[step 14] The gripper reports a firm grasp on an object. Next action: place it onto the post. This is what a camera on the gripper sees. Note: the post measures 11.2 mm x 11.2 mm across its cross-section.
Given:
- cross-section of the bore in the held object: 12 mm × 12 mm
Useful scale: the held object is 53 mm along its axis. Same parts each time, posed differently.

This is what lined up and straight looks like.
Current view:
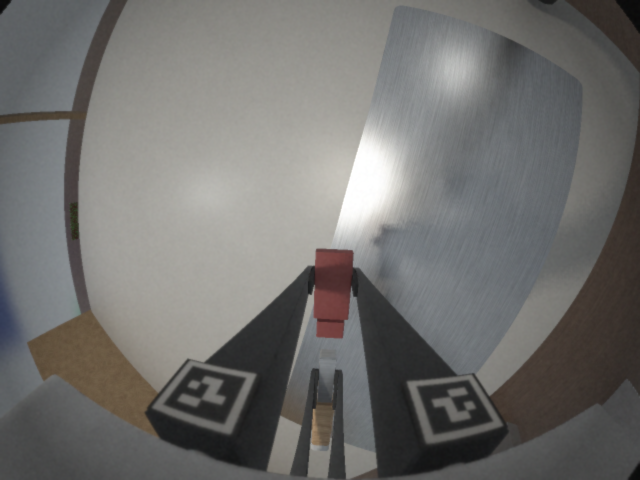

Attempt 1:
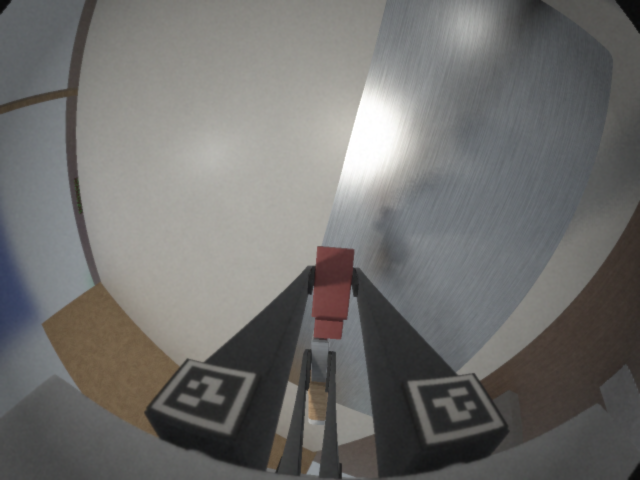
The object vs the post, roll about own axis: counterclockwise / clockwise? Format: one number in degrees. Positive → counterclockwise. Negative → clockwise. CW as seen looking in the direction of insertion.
2
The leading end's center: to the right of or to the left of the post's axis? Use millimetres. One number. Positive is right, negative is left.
4.1
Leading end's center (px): [327, 333]
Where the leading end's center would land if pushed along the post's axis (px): [327, 339]

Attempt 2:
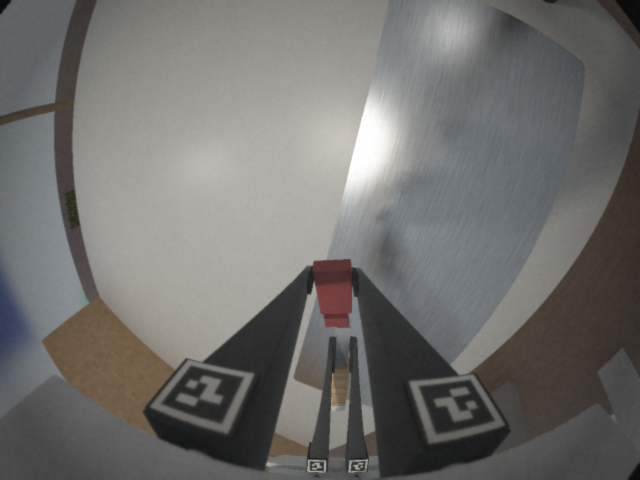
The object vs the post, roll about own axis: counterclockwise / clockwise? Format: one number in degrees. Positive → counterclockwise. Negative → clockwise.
-1
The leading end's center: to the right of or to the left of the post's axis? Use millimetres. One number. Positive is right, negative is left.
-5.1
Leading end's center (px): [336, 317]
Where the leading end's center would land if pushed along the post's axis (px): [336, 327]

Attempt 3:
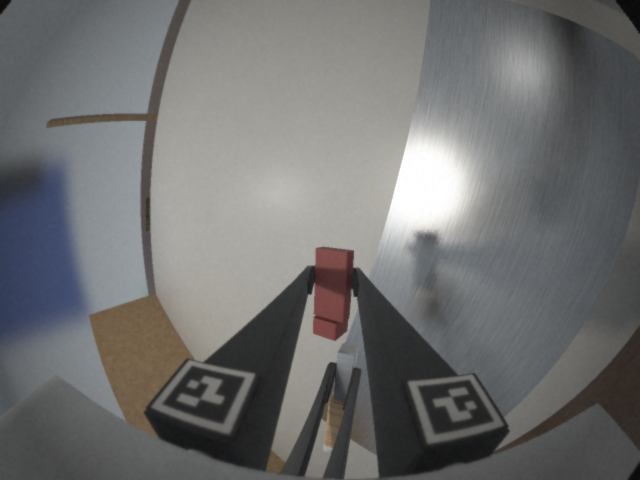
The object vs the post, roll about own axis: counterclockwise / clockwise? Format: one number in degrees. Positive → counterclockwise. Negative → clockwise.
-11
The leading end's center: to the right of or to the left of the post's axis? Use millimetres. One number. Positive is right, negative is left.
-12.3
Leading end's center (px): [330, 332]
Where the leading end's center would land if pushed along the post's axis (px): [329, 343]

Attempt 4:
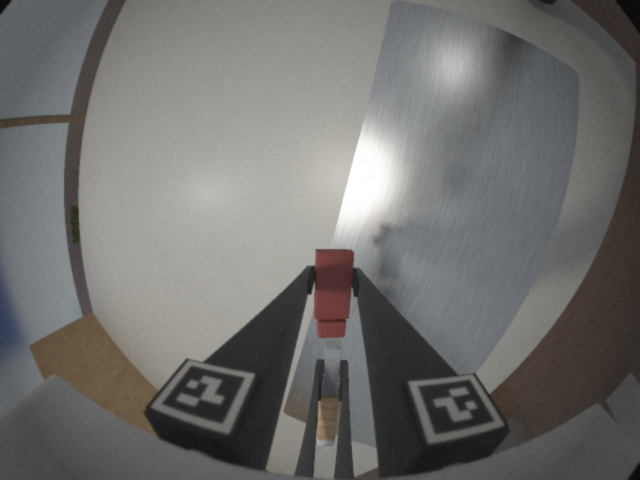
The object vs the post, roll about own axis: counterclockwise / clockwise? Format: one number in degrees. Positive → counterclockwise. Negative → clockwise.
9
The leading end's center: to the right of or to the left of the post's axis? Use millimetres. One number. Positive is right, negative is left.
-2.5
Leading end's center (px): [330, 331]
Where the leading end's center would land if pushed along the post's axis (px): [329, 343]

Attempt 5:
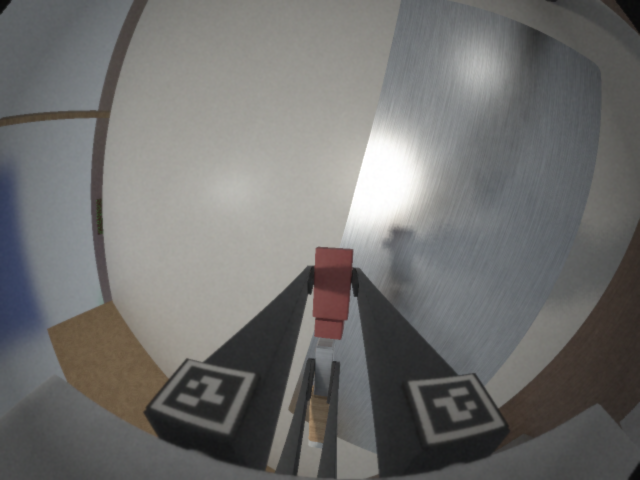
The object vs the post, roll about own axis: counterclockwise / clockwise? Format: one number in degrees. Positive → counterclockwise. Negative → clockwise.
-1
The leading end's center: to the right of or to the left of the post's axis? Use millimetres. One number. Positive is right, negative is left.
1.9
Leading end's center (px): [329, 332]
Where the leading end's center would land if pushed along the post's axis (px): [328, 343]

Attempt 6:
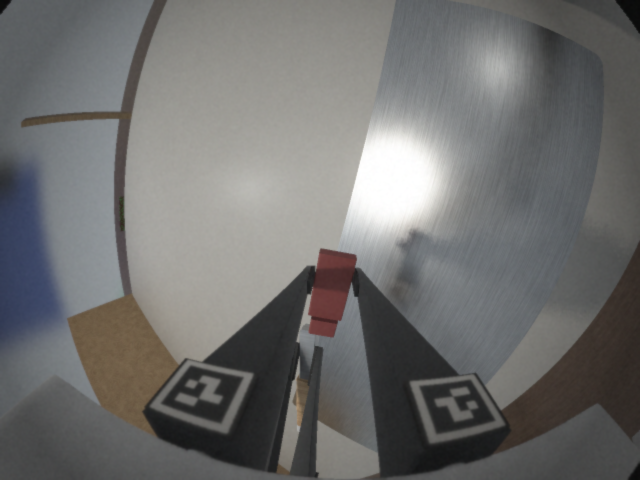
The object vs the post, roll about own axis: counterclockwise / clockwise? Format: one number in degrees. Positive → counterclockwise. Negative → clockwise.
12
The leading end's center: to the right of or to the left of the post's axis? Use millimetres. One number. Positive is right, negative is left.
8.2
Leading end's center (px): [321, 328]
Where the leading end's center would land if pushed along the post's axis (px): [321, 334]

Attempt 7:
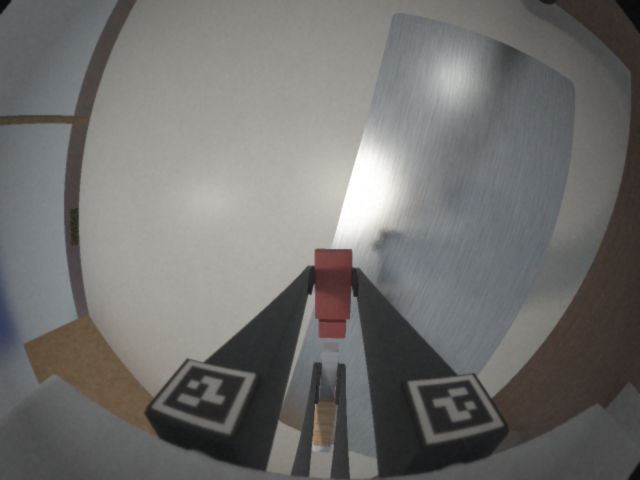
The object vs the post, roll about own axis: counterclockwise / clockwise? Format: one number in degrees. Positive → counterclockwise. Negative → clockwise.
0
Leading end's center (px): [332, 331]
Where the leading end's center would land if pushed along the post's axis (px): [330, 347]
